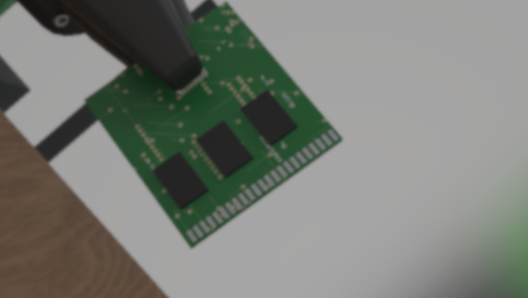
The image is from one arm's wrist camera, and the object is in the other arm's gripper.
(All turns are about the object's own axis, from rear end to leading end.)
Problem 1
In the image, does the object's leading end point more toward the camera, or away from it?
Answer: toward
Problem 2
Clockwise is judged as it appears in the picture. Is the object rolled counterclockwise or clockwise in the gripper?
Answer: clockwise
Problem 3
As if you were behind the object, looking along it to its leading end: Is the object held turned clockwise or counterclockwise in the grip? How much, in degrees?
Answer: counterclockwise, 7°
